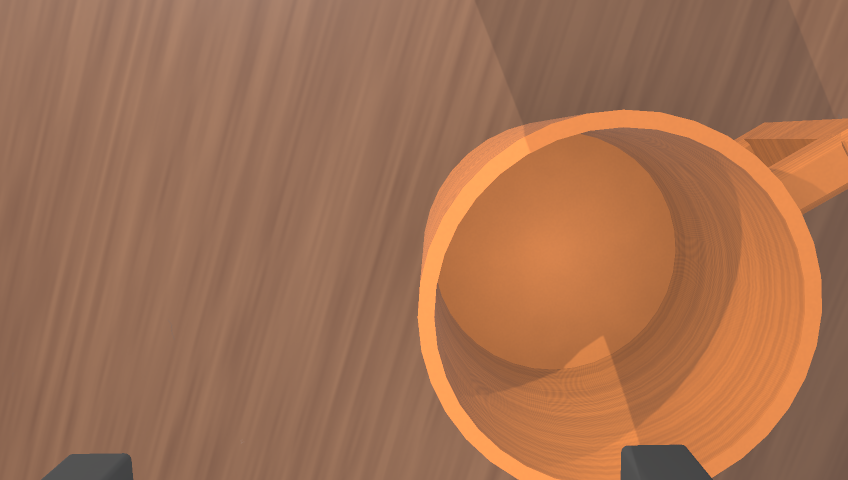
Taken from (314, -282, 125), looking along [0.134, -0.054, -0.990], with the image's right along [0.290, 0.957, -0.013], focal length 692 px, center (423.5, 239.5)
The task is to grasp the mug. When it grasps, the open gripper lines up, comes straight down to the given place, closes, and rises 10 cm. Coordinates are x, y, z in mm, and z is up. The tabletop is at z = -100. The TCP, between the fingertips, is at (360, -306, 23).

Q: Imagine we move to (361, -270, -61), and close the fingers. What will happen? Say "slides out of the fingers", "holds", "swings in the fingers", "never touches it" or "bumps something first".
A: holds

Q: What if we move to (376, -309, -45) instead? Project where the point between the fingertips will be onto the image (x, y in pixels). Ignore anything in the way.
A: (401, 402)

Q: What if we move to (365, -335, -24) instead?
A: (276, 424)

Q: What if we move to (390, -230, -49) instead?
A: (709, 362)

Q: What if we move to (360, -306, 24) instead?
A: (375, 472)

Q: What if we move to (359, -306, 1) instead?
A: (383, 408)

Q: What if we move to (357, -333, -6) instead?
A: (251, 419)
